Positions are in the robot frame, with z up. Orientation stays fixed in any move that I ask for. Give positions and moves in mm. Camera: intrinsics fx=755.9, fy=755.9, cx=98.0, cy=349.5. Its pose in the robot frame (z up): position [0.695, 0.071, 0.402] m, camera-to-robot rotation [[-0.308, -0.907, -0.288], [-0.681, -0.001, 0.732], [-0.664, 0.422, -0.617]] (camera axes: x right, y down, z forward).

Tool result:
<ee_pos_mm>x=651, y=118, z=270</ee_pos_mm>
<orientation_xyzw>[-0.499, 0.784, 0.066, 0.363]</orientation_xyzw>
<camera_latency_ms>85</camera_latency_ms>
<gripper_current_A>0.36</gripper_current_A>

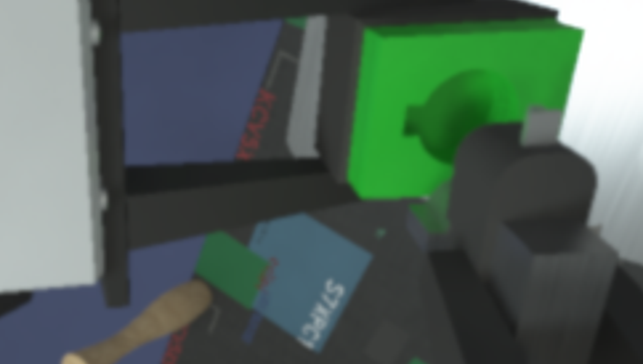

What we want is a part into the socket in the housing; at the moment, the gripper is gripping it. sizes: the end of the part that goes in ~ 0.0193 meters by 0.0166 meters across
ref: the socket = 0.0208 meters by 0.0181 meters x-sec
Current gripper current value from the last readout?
0.36 A
